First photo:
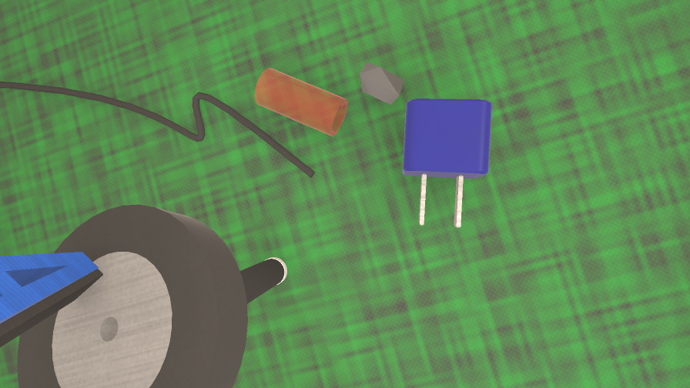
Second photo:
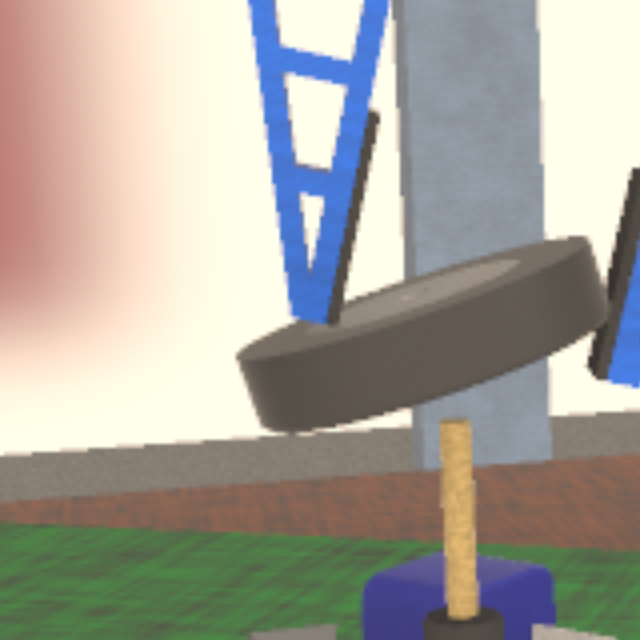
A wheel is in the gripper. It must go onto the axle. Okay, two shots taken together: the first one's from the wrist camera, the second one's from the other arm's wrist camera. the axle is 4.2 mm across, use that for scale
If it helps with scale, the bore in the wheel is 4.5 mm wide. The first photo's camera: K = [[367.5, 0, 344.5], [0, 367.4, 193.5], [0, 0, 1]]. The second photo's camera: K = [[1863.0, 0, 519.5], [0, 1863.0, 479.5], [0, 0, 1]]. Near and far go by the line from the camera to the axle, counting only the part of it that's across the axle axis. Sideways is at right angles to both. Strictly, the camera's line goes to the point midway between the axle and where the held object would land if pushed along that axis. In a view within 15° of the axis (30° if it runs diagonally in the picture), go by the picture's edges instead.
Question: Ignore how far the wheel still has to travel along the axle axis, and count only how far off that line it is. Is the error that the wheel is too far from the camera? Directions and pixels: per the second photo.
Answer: Yes

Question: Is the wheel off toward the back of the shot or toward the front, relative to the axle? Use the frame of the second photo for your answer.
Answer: Toward the back

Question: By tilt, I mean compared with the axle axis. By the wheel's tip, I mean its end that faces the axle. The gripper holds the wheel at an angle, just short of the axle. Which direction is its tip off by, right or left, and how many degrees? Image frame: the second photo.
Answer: Right, 16 degrees

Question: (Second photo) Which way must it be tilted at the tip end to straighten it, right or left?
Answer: left

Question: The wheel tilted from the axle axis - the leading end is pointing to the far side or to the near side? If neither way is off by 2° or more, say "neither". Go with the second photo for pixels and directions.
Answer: neither

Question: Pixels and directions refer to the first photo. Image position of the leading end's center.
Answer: (151, 324)

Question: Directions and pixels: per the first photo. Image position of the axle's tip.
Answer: (172, 324)

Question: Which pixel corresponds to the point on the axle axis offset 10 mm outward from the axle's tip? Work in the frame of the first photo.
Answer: (143, 340)

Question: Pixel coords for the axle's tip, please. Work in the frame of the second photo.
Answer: (454, 419)

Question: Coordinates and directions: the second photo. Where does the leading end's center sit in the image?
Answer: (437, 369)

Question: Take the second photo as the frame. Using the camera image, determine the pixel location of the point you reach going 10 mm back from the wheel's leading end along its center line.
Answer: (413, 298)

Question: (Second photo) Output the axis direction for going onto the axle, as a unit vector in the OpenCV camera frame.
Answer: [0.03, 0.98, 0.21]

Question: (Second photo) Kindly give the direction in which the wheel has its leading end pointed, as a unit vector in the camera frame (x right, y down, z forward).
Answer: [0.31, 0.93, 0.21]

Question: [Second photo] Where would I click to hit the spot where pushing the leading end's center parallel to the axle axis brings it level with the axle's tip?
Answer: (439, 418)

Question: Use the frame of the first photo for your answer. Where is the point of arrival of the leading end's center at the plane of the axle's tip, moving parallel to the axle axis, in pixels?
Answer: (170, 315)

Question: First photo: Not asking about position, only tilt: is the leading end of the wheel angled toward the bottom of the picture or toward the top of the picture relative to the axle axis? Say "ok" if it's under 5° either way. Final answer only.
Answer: Down

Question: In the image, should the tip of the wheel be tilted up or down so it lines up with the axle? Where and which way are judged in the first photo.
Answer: up
